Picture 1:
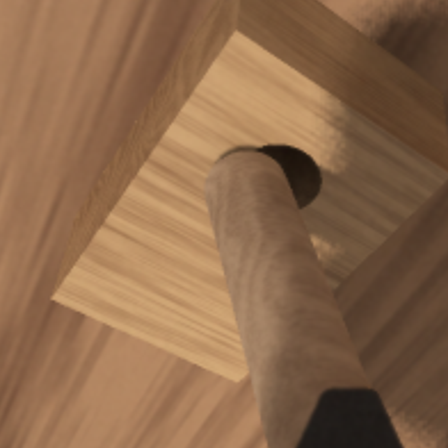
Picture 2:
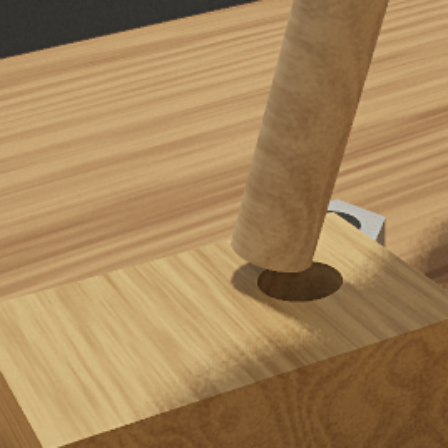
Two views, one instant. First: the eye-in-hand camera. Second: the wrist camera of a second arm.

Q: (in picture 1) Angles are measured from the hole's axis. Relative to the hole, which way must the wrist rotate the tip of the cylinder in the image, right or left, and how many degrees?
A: Right, 12 degrees
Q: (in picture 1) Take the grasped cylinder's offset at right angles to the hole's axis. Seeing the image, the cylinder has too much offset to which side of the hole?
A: The left
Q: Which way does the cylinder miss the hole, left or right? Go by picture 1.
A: left
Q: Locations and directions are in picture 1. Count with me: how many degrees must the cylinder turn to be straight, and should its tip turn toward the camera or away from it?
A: 12 degrees, toward the camera.
